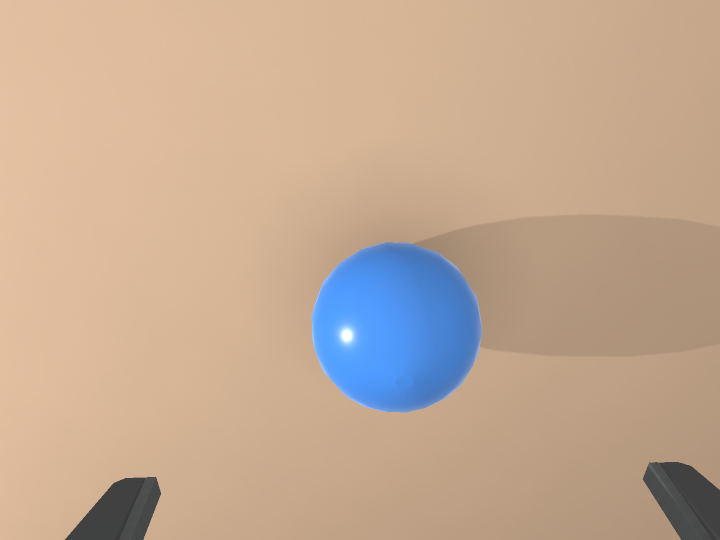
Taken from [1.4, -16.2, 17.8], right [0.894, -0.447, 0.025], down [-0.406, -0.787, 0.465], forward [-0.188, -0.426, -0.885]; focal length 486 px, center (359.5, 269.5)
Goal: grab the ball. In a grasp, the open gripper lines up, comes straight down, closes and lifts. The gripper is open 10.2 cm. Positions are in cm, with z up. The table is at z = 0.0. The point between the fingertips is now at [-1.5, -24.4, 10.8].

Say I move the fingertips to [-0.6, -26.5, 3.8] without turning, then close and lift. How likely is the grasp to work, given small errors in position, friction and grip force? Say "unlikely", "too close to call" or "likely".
likely
